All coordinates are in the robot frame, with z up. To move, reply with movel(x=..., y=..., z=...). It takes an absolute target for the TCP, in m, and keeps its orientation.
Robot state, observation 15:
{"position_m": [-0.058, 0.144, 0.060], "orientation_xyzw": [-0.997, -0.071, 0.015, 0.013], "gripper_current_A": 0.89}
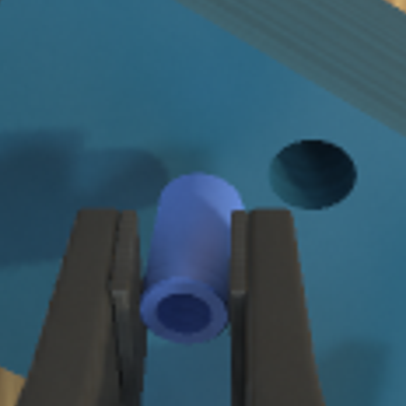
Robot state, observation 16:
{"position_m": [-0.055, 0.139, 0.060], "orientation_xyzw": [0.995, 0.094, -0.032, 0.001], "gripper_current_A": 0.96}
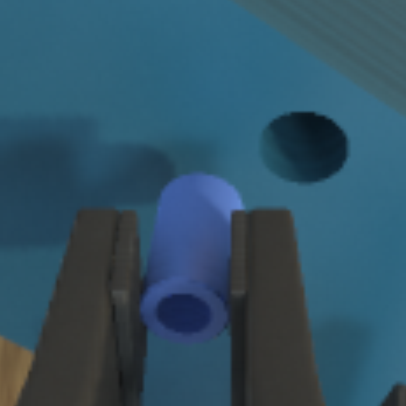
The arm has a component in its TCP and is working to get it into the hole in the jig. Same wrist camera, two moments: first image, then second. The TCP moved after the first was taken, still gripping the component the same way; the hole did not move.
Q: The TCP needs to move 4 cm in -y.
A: movel(x=-0.055, y=0.099, z=0.060)
